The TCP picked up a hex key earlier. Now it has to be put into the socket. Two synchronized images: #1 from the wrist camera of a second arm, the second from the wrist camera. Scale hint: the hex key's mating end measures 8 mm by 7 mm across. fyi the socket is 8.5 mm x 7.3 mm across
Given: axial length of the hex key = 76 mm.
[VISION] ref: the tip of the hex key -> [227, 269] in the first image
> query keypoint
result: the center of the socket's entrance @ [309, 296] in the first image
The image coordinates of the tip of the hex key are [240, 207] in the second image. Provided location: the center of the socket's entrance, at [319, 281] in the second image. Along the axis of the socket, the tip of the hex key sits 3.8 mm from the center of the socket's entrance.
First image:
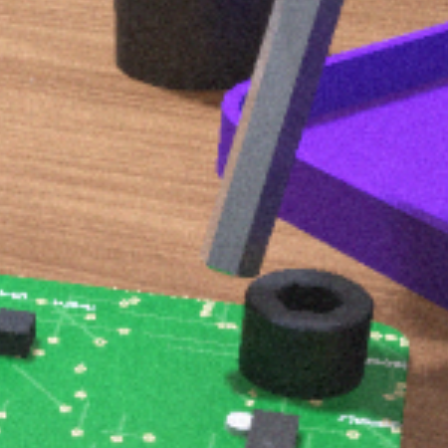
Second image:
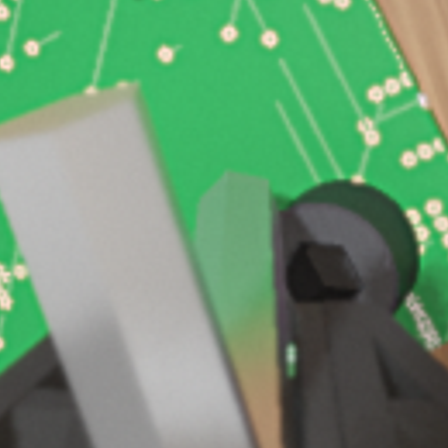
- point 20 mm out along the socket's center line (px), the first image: [328, 155]
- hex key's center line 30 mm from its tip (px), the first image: [297, 39]
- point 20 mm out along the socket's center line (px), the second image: [254, 347]
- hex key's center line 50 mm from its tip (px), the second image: [234, 411]
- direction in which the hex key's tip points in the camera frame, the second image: [-0.02, -0.28, 0.96]
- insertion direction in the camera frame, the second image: [0.31, -0.26, 0.91]
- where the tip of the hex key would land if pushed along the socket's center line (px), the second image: [252, 198]
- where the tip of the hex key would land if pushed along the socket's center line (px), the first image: [224, 294]

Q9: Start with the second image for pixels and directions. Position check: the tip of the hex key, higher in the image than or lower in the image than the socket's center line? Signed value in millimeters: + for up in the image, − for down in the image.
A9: 8

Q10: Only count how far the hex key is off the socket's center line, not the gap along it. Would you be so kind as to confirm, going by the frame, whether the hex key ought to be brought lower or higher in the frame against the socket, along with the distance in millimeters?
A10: Lower, 8 mm

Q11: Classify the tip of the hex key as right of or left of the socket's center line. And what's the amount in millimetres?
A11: left, 7 mm

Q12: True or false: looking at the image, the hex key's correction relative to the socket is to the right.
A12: True

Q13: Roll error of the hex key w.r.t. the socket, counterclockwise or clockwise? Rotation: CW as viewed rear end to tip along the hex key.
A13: clockwise

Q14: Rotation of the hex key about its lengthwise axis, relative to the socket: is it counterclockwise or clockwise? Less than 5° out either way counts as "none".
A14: clockwise

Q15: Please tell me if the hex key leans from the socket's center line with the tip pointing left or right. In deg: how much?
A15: left, 19°

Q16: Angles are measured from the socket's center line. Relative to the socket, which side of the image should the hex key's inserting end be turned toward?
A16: Right

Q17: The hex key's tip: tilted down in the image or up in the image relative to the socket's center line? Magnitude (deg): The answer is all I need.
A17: 0°

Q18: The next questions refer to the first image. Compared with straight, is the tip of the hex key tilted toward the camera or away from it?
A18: The tip is tilted 16° toward the camera.

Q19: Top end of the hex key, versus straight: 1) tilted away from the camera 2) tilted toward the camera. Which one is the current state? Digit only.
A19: 1
